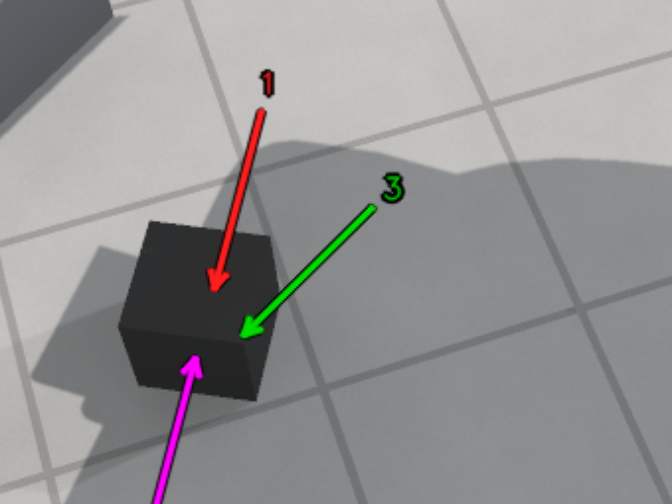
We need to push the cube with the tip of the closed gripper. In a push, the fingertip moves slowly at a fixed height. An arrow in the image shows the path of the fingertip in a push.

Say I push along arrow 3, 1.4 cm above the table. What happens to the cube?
It slides, and turns clockwise by about 45° (seen from above).
